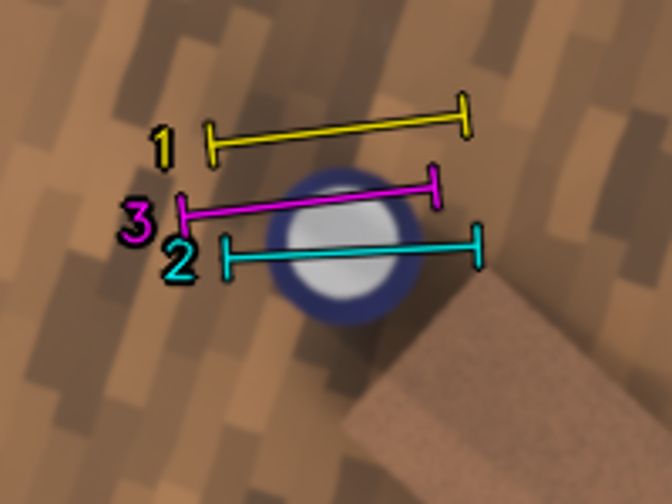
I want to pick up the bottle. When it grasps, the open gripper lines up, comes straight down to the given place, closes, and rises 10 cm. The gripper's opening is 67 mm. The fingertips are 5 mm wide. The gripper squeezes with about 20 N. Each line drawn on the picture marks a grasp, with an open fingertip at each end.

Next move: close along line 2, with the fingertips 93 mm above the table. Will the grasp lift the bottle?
Yes.
